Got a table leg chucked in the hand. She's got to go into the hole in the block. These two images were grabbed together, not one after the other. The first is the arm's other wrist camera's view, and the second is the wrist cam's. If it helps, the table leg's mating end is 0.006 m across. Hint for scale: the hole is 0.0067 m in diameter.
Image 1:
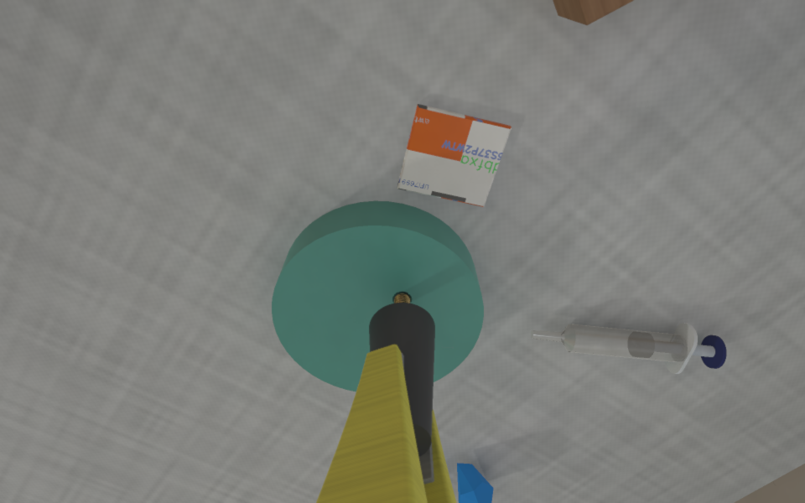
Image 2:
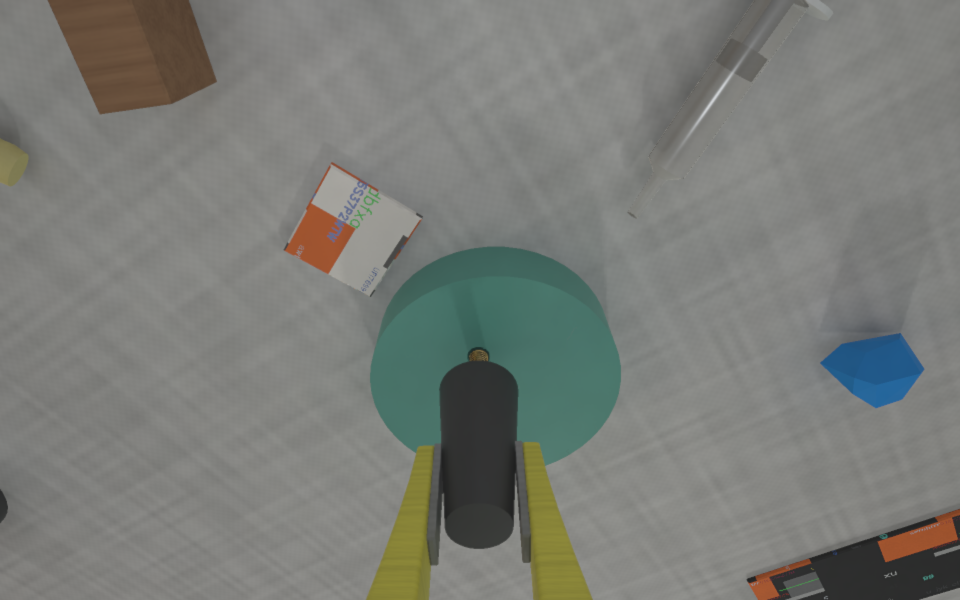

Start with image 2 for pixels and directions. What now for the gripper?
It's lined up and straight, so push it straight in.
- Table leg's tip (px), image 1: (402, 299)
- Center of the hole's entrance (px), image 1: (402, 299)
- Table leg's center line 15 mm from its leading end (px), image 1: (402, 325)
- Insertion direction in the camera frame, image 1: [0.00, -0.51, 0.86]
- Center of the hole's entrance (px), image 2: (478, 356)
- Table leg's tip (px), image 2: (478, 356)
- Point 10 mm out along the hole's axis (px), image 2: (478, 376)
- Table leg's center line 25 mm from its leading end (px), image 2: (478, 410)
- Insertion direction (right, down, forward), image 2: [0.00, -0.51, 0.86]
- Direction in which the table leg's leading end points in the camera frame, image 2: [0.00, -0.51, 0.86]
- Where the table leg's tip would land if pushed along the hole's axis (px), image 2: (478, 356)
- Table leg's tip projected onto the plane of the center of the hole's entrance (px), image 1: (402, 299)

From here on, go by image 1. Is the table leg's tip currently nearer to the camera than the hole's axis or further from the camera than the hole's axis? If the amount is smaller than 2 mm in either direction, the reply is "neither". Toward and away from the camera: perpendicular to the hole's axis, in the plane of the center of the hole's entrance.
neither
